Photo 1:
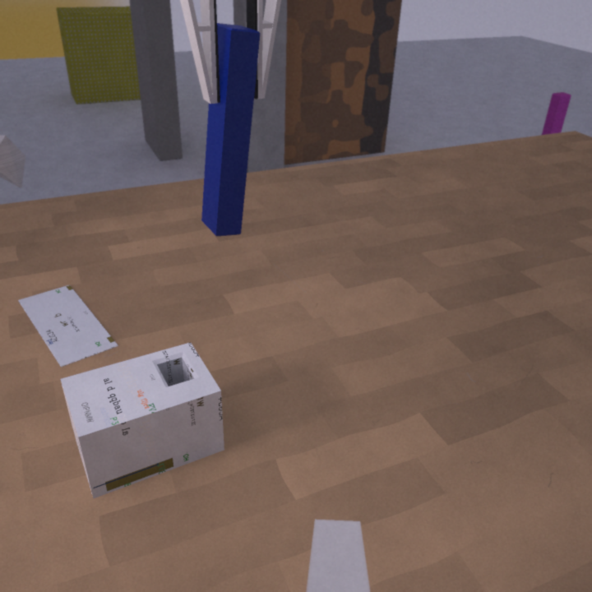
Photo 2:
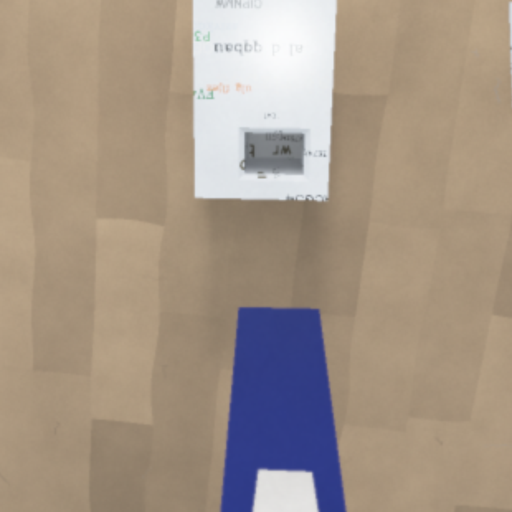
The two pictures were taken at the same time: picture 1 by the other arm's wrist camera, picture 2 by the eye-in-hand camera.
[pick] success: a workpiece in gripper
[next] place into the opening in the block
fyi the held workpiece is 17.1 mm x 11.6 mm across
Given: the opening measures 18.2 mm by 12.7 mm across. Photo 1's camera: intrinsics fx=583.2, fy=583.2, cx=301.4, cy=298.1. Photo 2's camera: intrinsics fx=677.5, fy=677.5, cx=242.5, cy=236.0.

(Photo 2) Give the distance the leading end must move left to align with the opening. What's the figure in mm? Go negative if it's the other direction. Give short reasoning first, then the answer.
Leading end at (278, 329), opening at (274, 154)
Gap along the axis ≈ 67.9 mm
Pushed straight in, it lands at (279, 242)
Its miss has a component of 7.0 px right
Scale that way ≈ 3.26 px/mm
Offset = 7.0 / 3.26 = 2.1 mm
Answer: 2.1
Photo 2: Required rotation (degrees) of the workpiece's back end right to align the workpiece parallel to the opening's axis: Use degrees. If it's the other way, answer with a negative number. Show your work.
Leading end at (278, 329)
30 mm back along its center line: (279, 418)
If it were straight, that would be at (276, 399)
The difference has a component of 3.3 px right
At about 5.73 px/mm, that's 3.3 / 5.73 = 0.6 mm
Its back end leans asin(0.6 / 30) = 1° that way, so its leading end points left
Answer: -1
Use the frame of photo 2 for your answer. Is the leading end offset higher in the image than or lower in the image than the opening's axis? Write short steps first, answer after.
Leading end at (278, 329), opening at (274, 154)
Gap along the axis ≈ 67.9 mm
Pushed straight in, it lands at (279, 242)
Its miss has a component of 87.5 px toward the bottom of the picture
Scale that way ≈ 3.18 px/mm
Offset = 87.5 / 3.18 = 27.5 mm
Answer: Lower
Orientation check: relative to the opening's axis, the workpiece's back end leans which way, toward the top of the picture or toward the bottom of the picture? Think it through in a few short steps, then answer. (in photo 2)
Leading end at (278, 329)
30 mm back along its center line: (279, 418)
If it were straight, that would be at (276, 399)
The difference has a component of 19.9 px toward the bottom of the picture
At about 5.11 px/mm, that's 19.9 / 5.11 = 3.9 mm
Its back end leans asin(3.9 / 30) = 7° that way, so its leading end points toward the top of the picture
Answer: Down
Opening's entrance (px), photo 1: (175, 368)
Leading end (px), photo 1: (220, 228)
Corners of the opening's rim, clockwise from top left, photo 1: (156, 361), (181, 354), (194, 376), (168, 384)
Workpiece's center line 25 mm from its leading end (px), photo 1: (225, 173)
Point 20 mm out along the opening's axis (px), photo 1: (171, 335)
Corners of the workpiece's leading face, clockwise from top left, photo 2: (241, 308), (316, 309), (314, 351), (241, 349)
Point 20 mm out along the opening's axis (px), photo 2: (273, 166)
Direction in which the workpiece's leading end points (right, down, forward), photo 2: [0.04, -0.39, 0.92]
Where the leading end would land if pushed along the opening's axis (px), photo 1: (226, 350)
